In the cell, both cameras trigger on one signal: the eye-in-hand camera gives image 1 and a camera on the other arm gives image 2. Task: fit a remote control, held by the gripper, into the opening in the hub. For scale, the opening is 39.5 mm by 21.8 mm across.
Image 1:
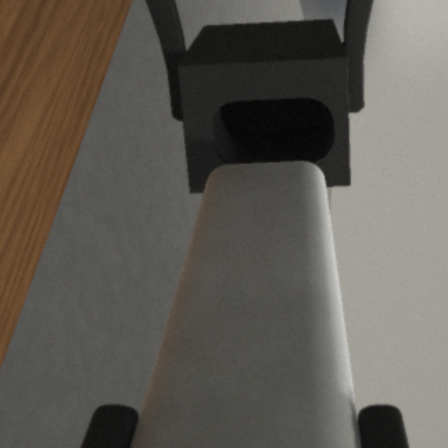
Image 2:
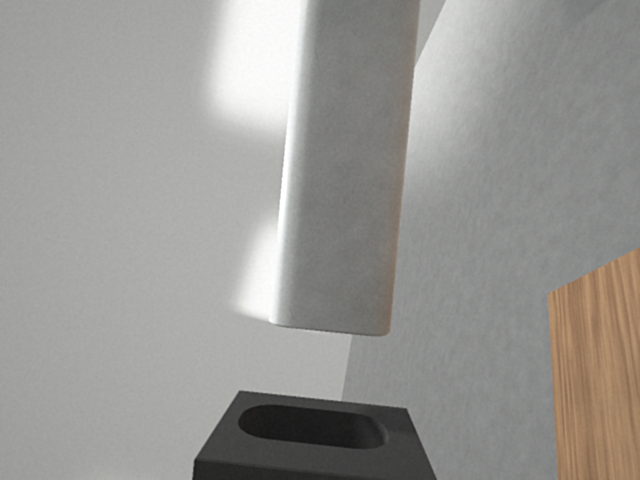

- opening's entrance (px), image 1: (272, 132)
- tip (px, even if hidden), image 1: (266, 189)
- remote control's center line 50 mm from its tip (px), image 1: (260, 266)
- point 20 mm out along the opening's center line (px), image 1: (271, 152)
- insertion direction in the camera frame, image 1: [0.00, -0.32, 0.95]
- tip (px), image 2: (329, 326)
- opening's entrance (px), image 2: (313, 424)
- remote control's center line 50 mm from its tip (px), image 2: (345, 153)
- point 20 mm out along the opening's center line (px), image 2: (320, 349)
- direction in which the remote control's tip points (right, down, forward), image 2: [-0.09, 1.00, 0.00]
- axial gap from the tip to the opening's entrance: 24.5 mm
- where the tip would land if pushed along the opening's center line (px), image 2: (321, 410)
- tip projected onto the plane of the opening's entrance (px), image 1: (268, 162)

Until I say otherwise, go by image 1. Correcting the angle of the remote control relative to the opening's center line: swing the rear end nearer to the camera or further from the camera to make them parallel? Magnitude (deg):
0°

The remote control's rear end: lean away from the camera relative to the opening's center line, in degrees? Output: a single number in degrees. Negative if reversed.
0

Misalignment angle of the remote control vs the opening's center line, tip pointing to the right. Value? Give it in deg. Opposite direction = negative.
0

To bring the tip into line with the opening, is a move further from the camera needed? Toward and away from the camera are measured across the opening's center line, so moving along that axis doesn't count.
no

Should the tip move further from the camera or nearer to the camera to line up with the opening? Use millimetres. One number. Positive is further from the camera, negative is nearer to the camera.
-10.0
